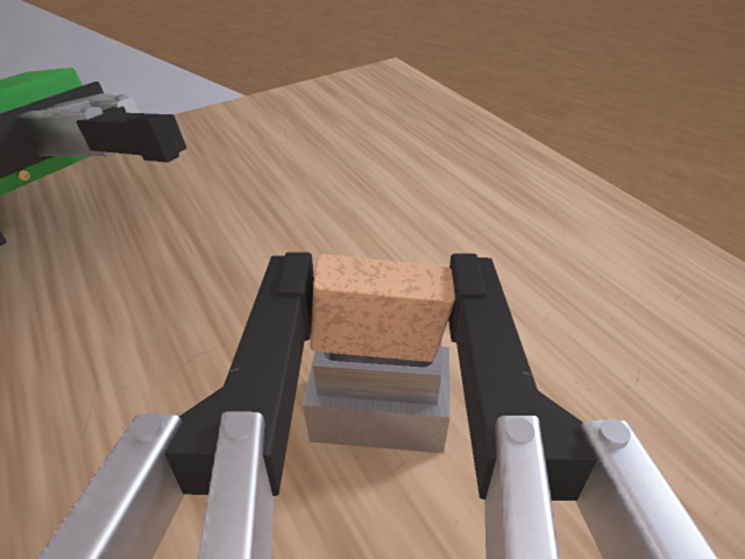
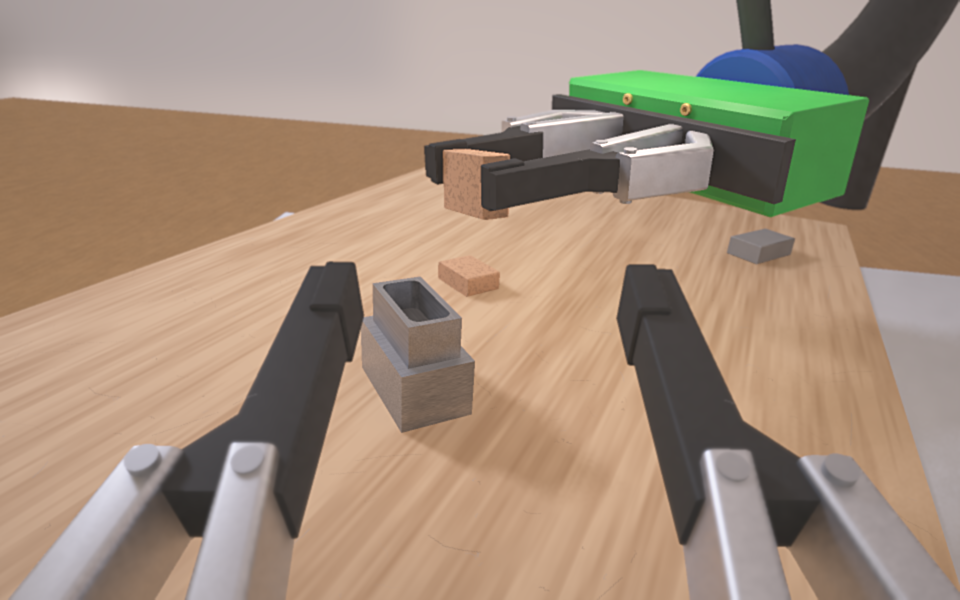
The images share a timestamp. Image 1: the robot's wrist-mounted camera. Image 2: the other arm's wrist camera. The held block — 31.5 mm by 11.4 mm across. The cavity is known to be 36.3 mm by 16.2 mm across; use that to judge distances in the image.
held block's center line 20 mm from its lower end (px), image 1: (383, 285)
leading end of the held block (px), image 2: (475, 212)
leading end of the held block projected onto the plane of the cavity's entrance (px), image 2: (470, 289)
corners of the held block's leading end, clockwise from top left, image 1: (313, 316), (432, 327), (435, 362), (309, 351)
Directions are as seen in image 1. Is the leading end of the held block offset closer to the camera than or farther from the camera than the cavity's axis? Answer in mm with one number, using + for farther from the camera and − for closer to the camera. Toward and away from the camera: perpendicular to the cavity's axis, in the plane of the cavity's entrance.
-24.7
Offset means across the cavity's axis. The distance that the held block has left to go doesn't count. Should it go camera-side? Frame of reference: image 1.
No.
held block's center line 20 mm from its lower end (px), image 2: (475, 159)
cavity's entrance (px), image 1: (379, 344)
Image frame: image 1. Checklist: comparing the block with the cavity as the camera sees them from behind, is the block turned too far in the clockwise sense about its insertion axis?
No
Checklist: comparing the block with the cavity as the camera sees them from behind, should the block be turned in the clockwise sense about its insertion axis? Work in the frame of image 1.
Yes
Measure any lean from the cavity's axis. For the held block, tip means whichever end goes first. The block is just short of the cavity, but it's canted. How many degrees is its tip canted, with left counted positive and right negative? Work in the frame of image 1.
+7.6°
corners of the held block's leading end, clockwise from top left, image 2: (442, 207), (466, 205), (510, 217), (484, 220)
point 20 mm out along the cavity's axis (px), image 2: (415, 251)
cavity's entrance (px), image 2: (414, 299)
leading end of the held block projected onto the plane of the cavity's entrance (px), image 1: (374, 409)
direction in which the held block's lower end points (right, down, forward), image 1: [-0.12, 0.70, 0.71]
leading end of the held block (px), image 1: (373, 339)
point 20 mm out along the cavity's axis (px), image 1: (379, 303)
